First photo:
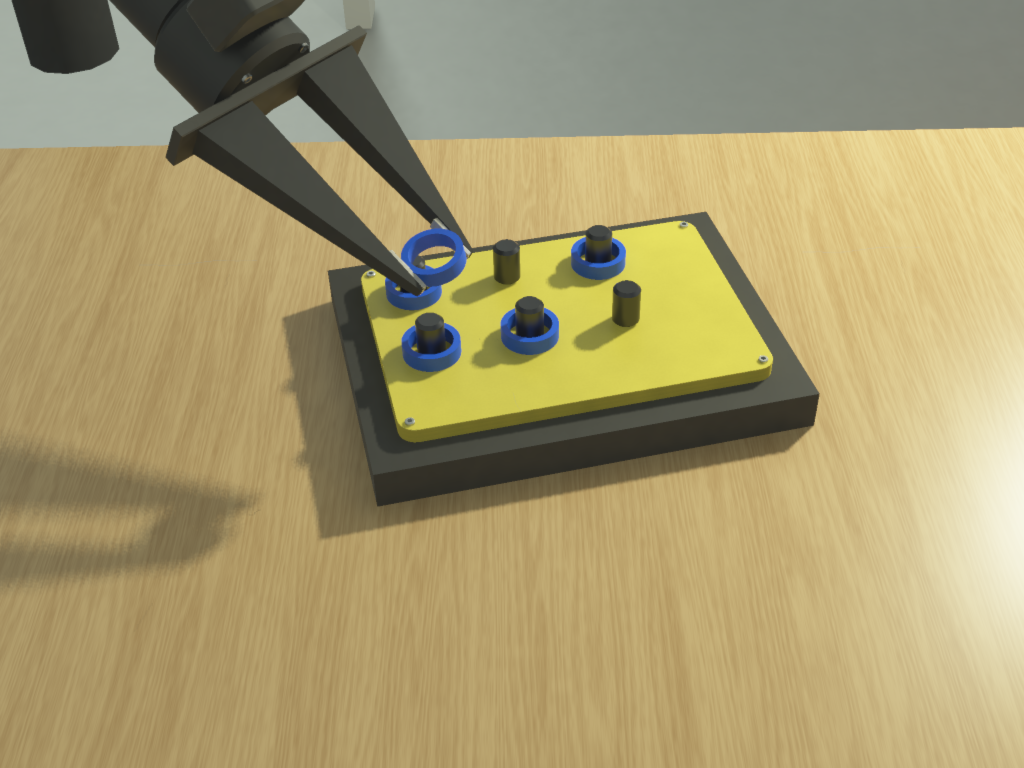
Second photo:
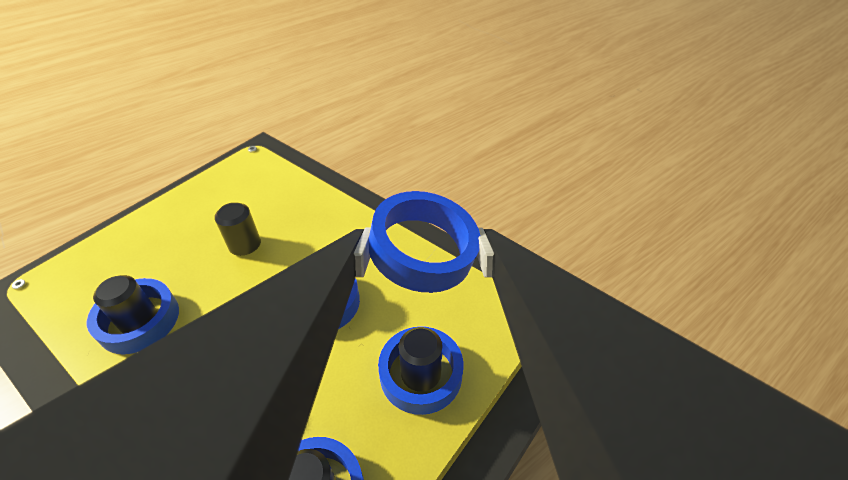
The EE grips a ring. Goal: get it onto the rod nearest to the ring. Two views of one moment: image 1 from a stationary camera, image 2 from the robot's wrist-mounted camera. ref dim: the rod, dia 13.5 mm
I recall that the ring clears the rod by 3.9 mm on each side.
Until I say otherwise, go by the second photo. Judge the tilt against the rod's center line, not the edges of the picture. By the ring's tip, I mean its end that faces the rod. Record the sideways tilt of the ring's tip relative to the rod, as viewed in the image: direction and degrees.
Left, 13°
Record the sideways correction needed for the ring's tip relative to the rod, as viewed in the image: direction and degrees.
Right, 13°
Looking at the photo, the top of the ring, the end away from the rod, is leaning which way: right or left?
right
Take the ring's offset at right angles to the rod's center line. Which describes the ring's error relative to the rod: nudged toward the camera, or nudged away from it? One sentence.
It's nudged away from the camera.
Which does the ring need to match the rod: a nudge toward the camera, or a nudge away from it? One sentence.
It needs a nudge toward the camera.
